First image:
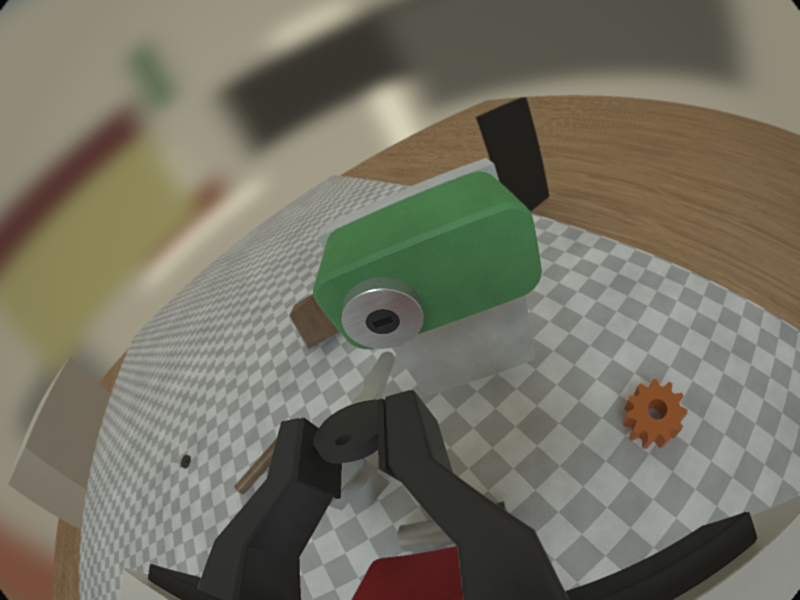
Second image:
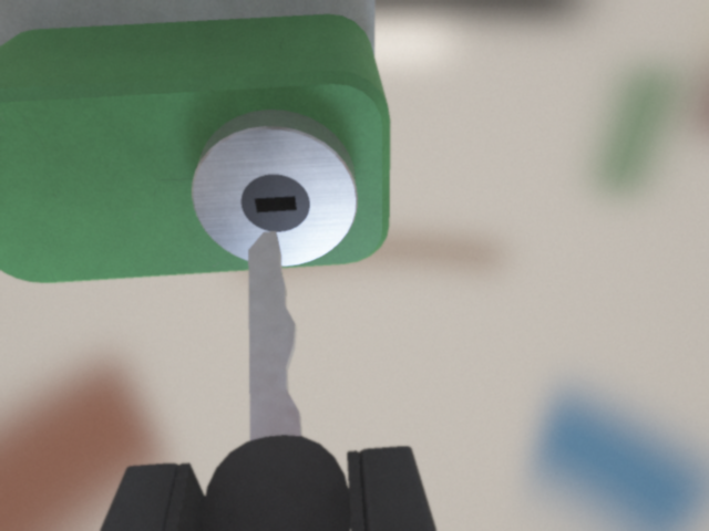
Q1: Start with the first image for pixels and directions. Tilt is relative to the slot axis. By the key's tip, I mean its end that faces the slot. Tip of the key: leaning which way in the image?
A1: Right

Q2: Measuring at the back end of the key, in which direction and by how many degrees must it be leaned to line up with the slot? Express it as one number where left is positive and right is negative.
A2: -12°

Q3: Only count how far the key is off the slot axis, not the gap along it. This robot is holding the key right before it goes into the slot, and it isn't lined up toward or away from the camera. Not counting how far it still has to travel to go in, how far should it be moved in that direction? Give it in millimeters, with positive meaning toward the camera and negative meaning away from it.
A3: +2.9 mm

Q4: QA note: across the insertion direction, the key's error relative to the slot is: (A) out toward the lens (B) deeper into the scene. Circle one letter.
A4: B

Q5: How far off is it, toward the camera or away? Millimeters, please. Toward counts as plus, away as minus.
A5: -2.9 mm

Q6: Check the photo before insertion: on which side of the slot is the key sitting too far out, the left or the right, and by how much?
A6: The right, 0.9 mm

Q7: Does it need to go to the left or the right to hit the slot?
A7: left

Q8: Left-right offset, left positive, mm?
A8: -0.9 mm

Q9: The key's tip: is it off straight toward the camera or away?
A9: Away, by 24°.
